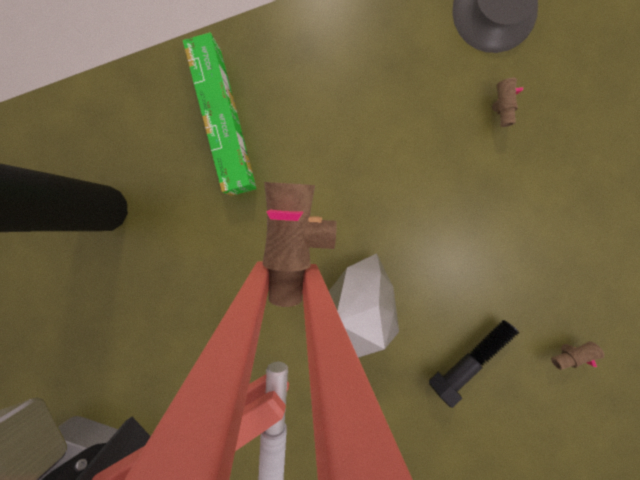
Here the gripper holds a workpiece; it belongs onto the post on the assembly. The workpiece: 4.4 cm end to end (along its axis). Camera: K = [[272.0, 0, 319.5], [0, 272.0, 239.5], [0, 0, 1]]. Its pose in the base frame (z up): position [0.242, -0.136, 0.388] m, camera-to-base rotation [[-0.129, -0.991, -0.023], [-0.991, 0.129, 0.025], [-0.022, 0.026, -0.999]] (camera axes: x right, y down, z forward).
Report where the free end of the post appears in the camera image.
[277, 367]
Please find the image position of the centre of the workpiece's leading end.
[285, 299]
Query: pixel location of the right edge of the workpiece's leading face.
[302, 300]
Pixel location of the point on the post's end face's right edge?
[286, 367]
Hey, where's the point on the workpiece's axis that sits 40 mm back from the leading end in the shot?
[289, 195]
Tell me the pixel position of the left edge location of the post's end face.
[268, 367]
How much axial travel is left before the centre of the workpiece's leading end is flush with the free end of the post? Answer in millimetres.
28.9 mm
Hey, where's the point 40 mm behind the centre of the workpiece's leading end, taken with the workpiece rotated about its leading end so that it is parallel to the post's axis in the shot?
[291, 195]
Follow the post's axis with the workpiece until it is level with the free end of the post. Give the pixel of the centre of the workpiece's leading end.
[281, 367]
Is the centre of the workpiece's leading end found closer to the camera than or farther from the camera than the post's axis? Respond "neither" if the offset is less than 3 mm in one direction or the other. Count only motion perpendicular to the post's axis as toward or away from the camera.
neither
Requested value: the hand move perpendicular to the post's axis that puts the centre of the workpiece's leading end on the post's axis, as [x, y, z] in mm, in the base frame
[0.3, 1.5, 0.0]
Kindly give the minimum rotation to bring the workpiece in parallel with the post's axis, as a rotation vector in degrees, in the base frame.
[1, 2, -1]
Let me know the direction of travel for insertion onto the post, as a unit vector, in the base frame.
[-0.97, 0.21, -0.13]
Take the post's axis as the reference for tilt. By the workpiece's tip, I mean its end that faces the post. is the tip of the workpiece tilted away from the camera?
yes
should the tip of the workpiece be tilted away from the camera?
no
